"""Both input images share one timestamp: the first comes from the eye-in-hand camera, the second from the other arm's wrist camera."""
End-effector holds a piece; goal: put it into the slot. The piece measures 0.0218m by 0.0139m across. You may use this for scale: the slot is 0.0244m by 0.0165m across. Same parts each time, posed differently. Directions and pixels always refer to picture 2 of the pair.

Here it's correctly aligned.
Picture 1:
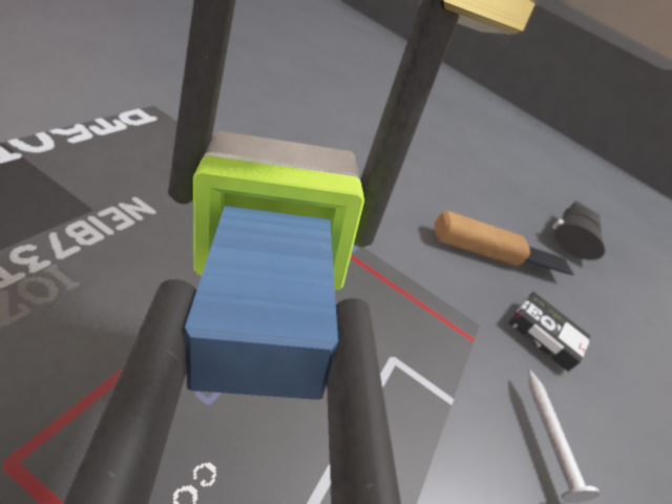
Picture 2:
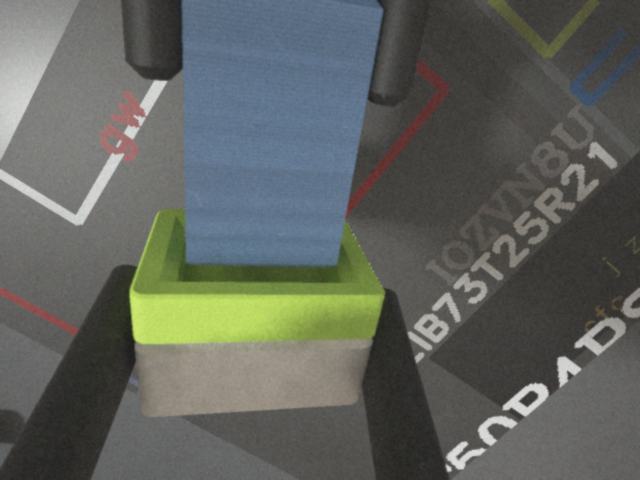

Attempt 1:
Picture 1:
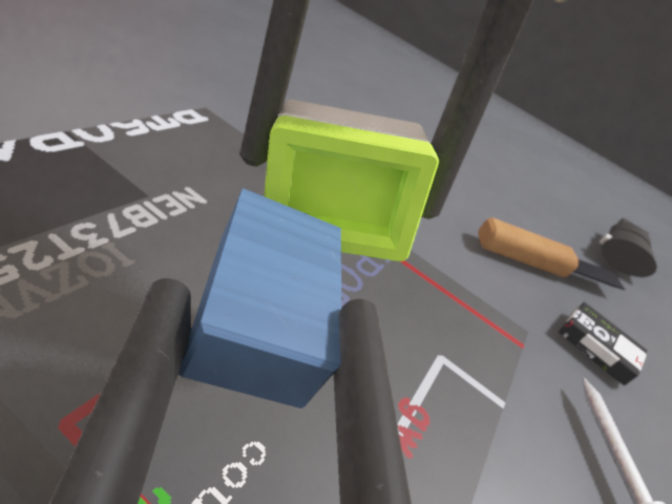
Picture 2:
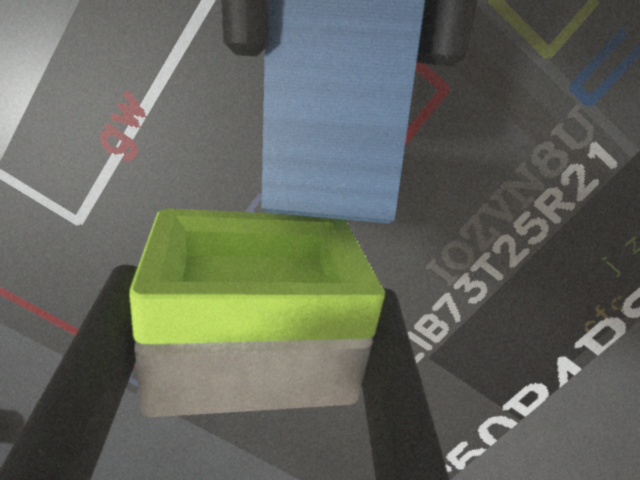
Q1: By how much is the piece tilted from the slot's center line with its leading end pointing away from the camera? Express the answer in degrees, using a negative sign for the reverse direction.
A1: -8
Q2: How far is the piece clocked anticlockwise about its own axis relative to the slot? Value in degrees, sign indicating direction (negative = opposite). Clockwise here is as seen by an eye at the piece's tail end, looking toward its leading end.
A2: -17
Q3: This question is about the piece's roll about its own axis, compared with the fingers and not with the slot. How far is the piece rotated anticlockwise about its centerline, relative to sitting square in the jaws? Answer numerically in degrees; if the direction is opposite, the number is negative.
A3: -16
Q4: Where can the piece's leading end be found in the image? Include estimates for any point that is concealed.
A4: (329, 208)
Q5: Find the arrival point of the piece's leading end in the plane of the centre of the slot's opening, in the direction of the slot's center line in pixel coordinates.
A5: (326, 227)

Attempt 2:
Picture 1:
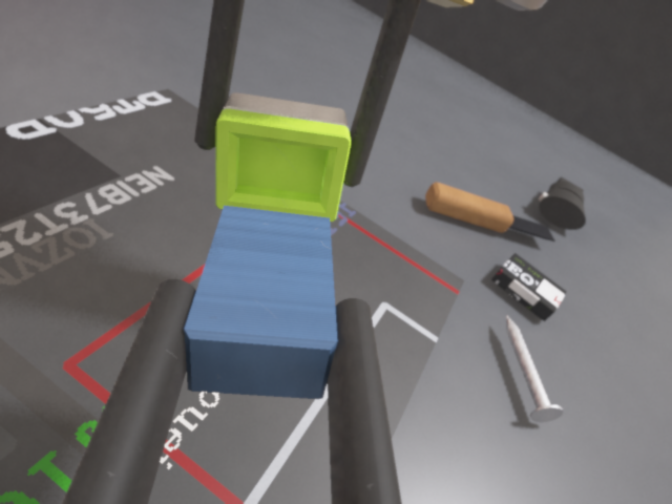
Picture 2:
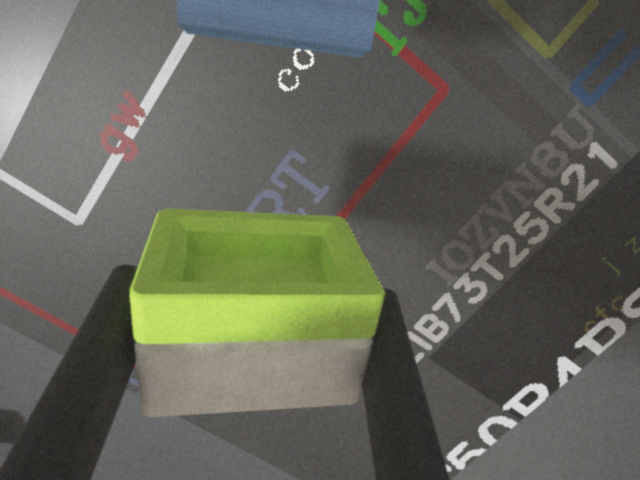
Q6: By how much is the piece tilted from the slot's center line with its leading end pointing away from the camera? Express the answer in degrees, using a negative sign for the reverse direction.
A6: 0
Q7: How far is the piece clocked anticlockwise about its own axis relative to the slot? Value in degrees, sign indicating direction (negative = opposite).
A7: 0
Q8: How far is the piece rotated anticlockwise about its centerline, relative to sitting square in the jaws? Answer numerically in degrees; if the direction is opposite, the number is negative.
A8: 1
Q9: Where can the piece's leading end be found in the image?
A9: (272, 42)
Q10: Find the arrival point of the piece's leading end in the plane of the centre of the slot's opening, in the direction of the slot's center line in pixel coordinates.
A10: (257, 246)

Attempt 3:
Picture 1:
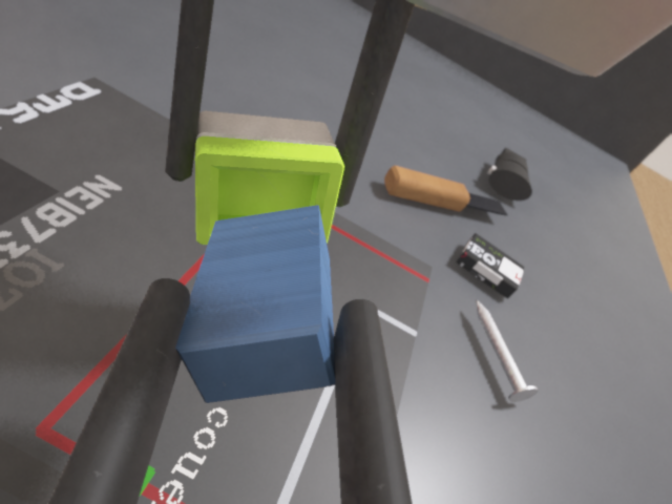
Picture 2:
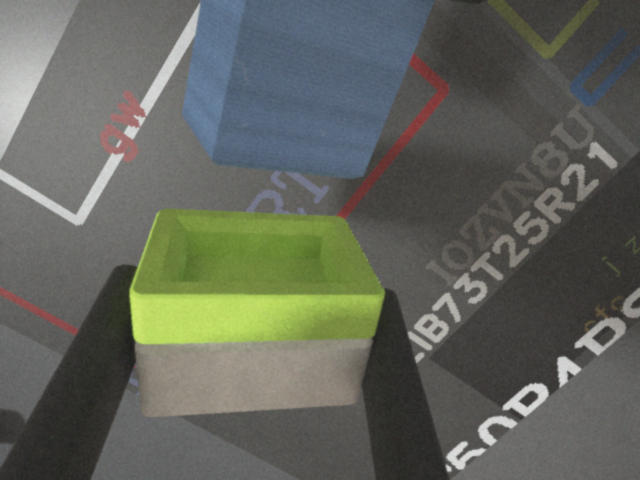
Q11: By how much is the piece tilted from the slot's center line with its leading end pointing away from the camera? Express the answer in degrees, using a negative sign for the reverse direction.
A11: 3
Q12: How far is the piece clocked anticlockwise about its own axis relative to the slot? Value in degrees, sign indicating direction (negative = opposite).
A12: 19
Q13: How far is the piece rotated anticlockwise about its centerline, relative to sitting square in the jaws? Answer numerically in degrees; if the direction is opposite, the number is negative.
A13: 19
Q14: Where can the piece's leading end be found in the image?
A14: (273, 152)
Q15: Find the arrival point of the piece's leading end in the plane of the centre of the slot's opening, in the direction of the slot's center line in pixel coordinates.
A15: (264, 254)
